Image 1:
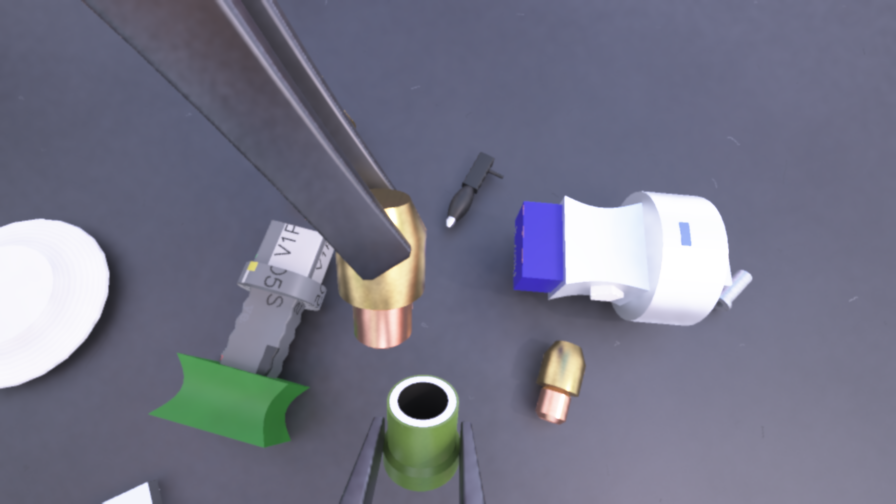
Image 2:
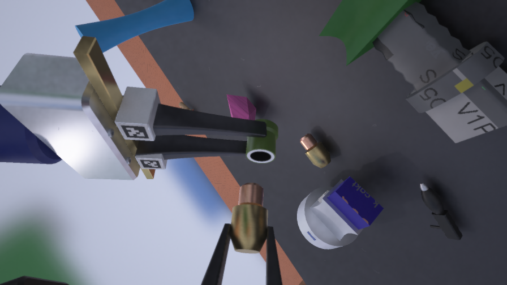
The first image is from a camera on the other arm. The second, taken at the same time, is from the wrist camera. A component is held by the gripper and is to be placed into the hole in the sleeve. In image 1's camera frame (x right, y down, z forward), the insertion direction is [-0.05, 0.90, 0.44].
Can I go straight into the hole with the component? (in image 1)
Not yet. Move the component 10.1 mm right and 4.1 mm away from the camera. Then guide it straight in.
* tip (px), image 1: (383, 336)
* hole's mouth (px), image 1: (423, 400)
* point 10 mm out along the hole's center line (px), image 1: (423, 372)
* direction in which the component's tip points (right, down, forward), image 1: [-0.05, 0.90, 0.44]
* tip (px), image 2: (252, 185)
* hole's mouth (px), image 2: (260, 156)
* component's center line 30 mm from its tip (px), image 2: (247, 241)
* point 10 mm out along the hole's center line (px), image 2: (259, 170)
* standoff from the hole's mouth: 25.1 mm
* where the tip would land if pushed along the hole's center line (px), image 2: (255, 148)
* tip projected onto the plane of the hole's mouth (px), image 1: (385, 412)
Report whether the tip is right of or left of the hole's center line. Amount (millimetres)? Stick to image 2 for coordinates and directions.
left, 4.0 mm
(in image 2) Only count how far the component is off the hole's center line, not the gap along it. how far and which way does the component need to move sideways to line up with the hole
4.0 mm right
